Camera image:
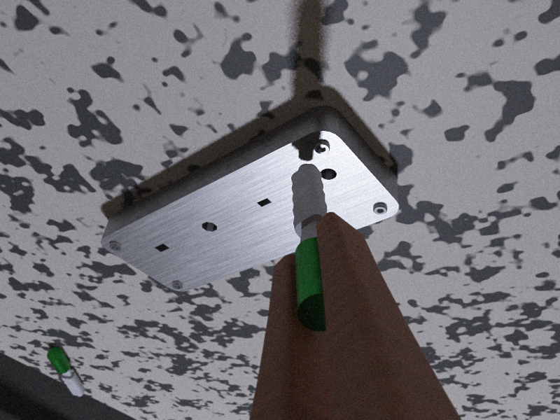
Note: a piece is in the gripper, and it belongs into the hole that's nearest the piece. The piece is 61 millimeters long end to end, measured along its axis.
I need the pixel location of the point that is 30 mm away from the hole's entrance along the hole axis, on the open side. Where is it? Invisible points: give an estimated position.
(323, 264)

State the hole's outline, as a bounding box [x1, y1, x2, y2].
[319, 168, 336, 179]

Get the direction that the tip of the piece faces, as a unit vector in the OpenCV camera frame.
[0.00, -0.46, 0.89]

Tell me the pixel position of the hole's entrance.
(328, 174)

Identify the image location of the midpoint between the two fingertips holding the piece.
(317, 249)

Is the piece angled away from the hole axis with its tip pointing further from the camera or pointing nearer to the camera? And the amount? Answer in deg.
24° further

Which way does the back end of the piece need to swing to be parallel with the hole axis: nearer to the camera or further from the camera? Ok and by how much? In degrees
24° further

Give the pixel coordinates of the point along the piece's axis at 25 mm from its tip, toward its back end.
(310, 212)

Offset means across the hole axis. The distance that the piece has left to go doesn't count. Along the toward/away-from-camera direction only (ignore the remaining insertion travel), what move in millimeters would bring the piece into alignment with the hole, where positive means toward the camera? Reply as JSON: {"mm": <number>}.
{"mm": -4}

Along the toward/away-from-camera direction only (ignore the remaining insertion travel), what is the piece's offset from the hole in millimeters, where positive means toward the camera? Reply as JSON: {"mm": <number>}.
{"mm": 4}

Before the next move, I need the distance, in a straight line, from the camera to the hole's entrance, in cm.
14.9 cm

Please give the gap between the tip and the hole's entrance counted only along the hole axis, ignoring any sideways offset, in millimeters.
3

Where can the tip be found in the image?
(305, 170)

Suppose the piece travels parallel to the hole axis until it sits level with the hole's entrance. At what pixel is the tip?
(306, 162)

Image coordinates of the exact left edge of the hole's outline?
(319, 173)

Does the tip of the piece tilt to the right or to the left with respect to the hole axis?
left

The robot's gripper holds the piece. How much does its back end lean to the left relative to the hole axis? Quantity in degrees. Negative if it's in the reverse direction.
-5

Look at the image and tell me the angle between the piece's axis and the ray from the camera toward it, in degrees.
23

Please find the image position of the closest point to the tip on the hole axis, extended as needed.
(327, 181)
